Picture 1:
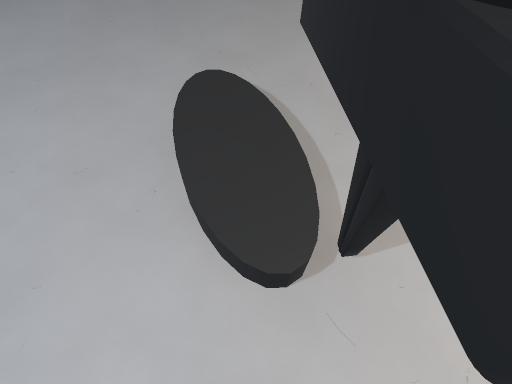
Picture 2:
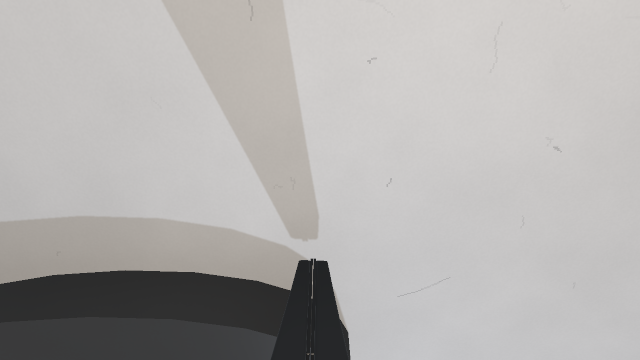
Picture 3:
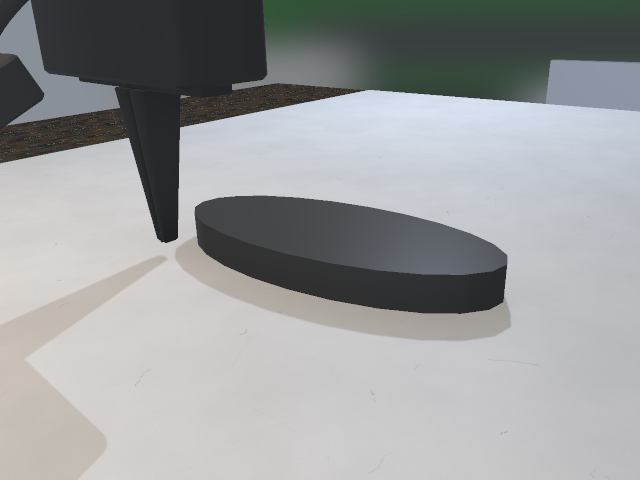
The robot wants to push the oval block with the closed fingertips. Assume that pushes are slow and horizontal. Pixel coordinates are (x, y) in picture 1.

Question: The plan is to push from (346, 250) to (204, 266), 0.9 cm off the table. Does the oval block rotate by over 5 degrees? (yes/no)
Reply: yes
